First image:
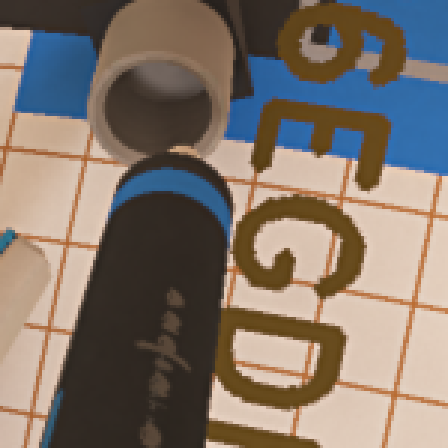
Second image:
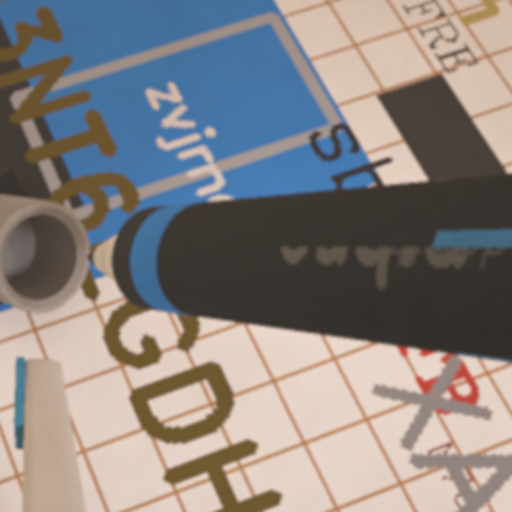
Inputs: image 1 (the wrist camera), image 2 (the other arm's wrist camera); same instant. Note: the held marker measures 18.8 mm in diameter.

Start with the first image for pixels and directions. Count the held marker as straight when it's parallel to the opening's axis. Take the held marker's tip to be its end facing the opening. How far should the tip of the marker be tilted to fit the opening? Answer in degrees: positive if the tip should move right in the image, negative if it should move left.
-2.2°
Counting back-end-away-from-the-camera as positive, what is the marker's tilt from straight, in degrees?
-7.8 degrees
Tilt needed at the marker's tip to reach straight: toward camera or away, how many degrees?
Toward, 7.8°
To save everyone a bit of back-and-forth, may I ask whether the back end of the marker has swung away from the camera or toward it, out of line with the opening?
Toward
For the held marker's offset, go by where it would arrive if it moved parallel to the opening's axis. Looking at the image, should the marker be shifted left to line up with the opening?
Yes
